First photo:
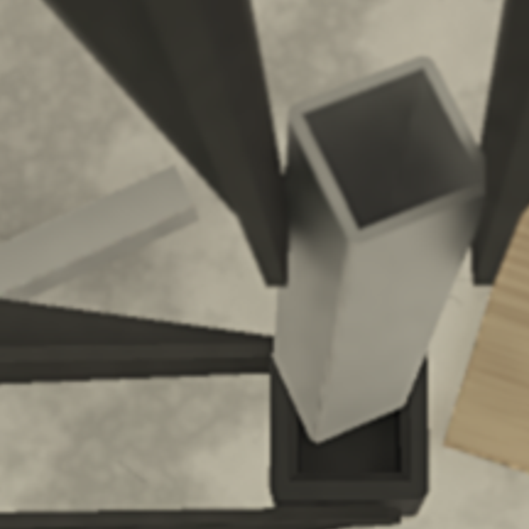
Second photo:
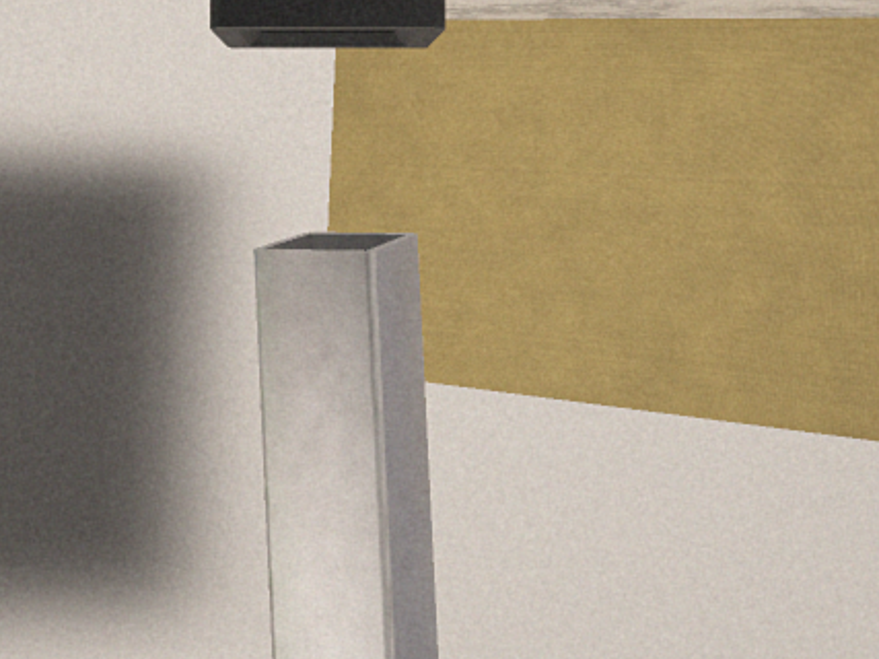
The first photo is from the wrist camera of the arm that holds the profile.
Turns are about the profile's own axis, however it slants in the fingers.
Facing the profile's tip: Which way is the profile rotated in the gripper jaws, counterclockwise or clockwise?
clockwise
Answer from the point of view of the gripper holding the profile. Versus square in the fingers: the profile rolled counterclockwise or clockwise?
counterclockwise
